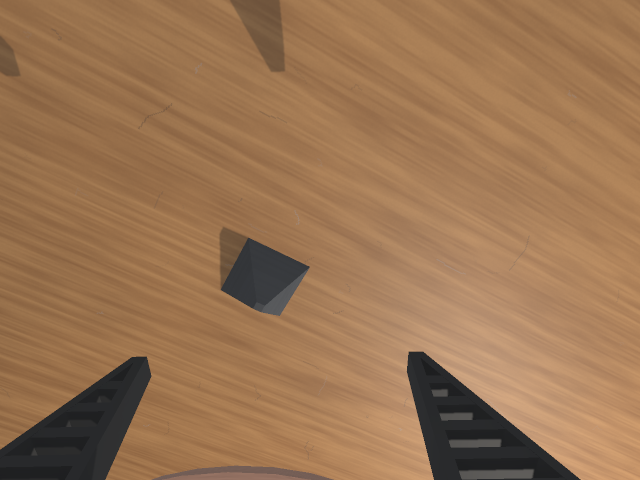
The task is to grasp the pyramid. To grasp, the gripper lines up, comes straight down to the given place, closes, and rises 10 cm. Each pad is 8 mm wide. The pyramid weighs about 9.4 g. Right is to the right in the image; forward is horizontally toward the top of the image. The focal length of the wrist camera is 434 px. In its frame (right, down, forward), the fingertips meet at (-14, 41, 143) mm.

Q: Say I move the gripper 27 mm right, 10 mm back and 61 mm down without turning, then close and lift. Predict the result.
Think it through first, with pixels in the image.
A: Open fingertips: (257, 292) and (439, 289)
Their height above the table: 15 mm
Way in: a finger hits the pyramid at (253, 307).
Answer: A finger hits the pyramid on the way in.
